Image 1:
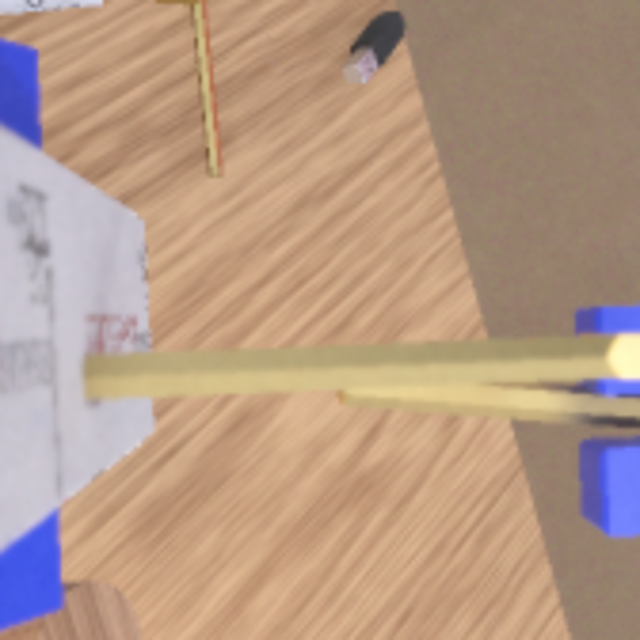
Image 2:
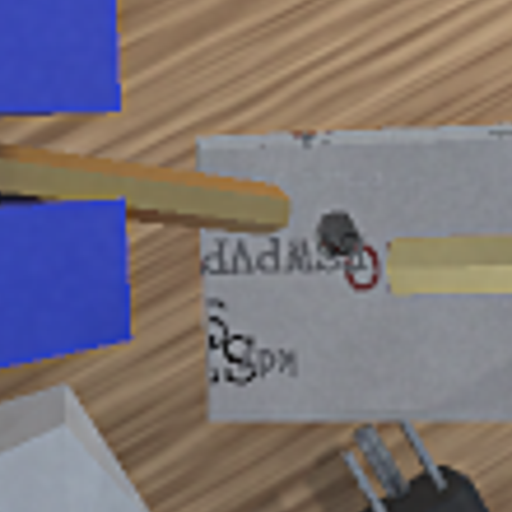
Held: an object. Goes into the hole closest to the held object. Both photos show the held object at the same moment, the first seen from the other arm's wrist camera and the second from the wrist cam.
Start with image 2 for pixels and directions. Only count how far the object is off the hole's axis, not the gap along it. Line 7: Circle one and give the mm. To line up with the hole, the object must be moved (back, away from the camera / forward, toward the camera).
Back, away from the camera, 5.5 mm
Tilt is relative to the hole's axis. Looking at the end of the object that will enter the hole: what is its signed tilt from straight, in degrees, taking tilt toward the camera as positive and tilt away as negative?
8°
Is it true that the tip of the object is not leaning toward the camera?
No
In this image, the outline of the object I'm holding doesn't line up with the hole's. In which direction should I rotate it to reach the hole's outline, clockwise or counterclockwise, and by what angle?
Clockwise, 21°.
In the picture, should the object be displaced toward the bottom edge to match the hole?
Yes
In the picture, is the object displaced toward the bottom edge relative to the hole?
No
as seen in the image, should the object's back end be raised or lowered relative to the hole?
it should be lowered.
